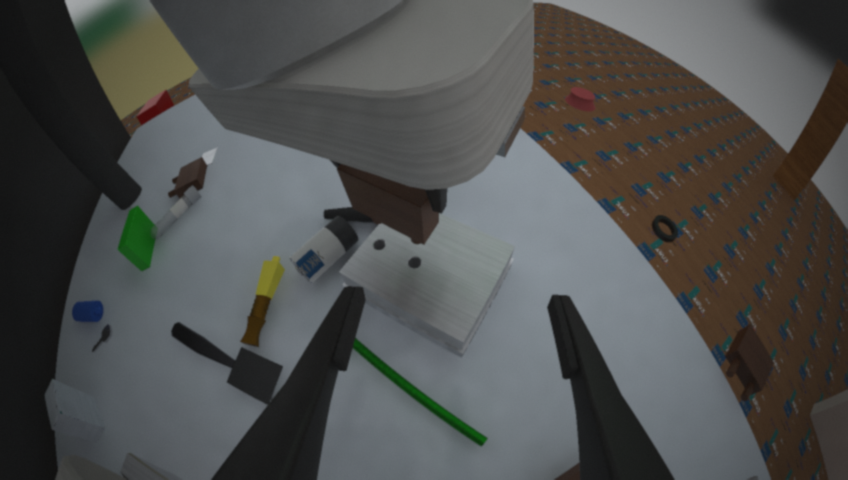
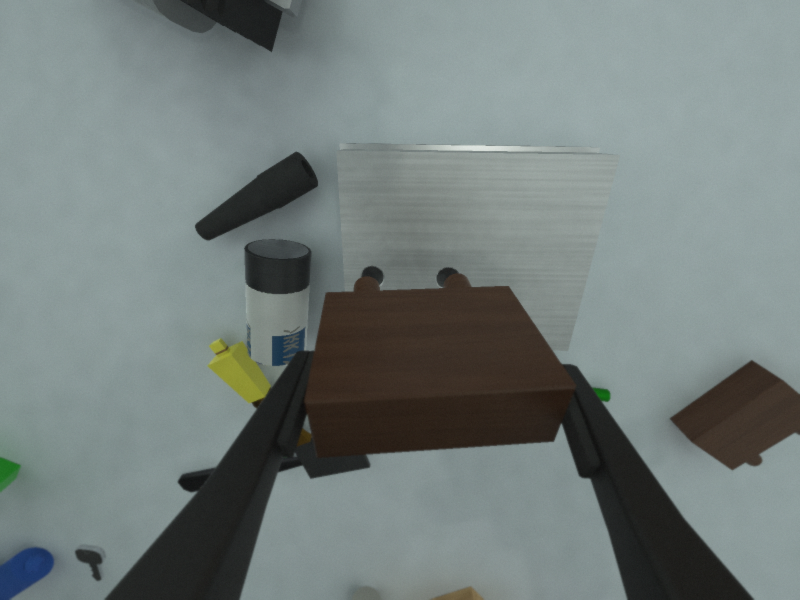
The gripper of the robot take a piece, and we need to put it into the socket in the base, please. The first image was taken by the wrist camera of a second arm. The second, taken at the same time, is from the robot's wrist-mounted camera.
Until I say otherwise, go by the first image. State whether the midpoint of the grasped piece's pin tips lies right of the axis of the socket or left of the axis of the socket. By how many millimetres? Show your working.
Leading end at x=397, y=228, socket at x=396, y=253
Gap along the axis ≈ 20.1 mm
Pushed straight in, it lands at x=401, y=247
Its miss has a component of 6.0 px right
Scale that way ≈ 1.49 px/mm
Offset = 6.0 / 1.49 = 4.0 mm
Answer: Right, 4.0 mm

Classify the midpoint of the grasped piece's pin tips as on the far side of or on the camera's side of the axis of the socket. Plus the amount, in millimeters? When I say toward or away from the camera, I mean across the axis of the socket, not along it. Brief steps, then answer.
The first image: leading end at x=397, y=228, socket at x=396, y=253
The second image: leading end at x=411, y=285, socket at x=410, y=278
Let g be the gap along the axis, d the offset away from the first image's camera, and s the offset to the right in the first image
s ≈ 4.0 mm
In the first image it looks 14.6 mm out along the axis: 0.57 g + 0.82 d - 0.01 s = 14.6
In the second image it looks 2.3 mm out along the axis: 0.37 g - 0.7 d - 0.61 s = 2.3
Solving: g = 20.1 mm, d = 3.9 mm
Answer: Far side, 3.9 mm

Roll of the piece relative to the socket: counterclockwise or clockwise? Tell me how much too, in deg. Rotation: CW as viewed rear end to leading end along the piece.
Counterclockwise, 1°

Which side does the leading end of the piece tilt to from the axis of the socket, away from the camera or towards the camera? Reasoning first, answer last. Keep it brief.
If it were straight, the piece would be seen about 39° from end-on
It's seen about 30° from end-on
Its rear end leans 39 - 30 = 9° towards the camera, so its leading end points away from the camera
Answer: Away

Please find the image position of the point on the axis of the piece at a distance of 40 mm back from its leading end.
x=389, y=190

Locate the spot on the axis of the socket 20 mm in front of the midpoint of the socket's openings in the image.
x=392, y=235

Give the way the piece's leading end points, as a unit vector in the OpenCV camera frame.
[0.02, 0.45, 0.89]

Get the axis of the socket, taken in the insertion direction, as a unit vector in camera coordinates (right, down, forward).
[0.04, 0.58, 0.81]

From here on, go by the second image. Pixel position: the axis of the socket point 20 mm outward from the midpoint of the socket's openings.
x=410, y=300

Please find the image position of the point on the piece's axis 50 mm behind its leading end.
x=438, y=411

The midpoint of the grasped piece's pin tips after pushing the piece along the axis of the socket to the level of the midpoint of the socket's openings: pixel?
x=410, y=264

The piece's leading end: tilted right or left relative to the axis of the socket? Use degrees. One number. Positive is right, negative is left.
-5

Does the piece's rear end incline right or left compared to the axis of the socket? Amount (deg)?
Right, 5°
